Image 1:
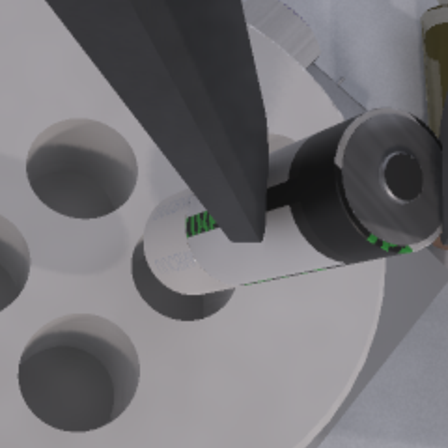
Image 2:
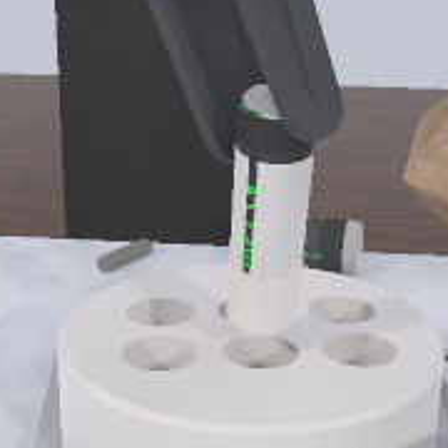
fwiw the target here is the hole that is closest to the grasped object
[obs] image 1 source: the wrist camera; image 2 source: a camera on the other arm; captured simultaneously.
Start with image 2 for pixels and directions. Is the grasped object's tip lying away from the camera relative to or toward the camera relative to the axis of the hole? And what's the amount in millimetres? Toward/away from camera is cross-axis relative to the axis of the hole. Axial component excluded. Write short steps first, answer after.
Image 2: leading end at (261, 312), hole at (261, 351)
Image 1: leading end at (191, 243), hole at (186, 267)
Let g be the gap along the axis, d the offset away from image 2's camera, and s the offset to the right in image 2
s ≈ -0.2 mm
In image 2 it looks 11.6 mm out along the axis: 0.9 g + 0.44 d = 11.6
In image 1 it looks -2.2 mm across the axis (right is positive): -0.97 d + 0.22 s = -2.2
Solving: g = 11.8 mm, d = 2.2 mm
Answer: Away, 2.2 mm
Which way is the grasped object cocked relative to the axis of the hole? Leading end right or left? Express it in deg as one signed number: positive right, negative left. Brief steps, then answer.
Leading end at (261, 312)
50 mm back along its center line: (273, 167)
If it were straight, that would be at (266, 150)
The difference has a component of 7.0 px right
At about 3.61 px/mm, that's 7.0 / 3.61 = 1.9 mm
Its top leans asin(1.9 / 50) = 2° that way, so its leading end points left
Answer: -2
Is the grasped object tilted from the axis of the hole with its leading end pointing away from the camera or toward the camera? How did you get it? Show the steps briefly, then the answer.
If it were straight, the grasped object would be seen about 66° from end-on
It's seen about 52° from end-on
Its top leans 66 - 52 = 14° toward the camera, so its leading end points away from the camera
Answer: Away
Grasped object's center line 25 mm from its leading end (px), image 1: (249, 225)
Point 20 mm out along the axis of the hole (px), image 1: (209, 238)
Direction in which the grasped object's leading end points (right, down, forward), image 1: [-0.55, 0.19, 0.81]
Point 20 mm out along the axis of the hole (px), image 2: (263, 290)
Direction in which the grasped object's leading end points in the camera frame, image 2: [-0.06, 0.82, 0.56]
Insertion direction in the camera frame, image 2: [-0.02, 0.94, 0.34]
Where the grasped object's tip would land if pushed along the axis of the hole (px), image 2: (260, 347)
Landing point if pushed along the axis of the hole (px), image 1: (178, 260)
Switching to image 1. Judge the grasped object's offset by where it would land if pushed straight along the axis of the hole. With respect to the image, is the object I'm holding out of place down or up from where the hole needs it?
up
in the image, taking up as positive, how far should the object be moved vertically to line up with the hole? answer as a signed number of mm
-1.4 mm
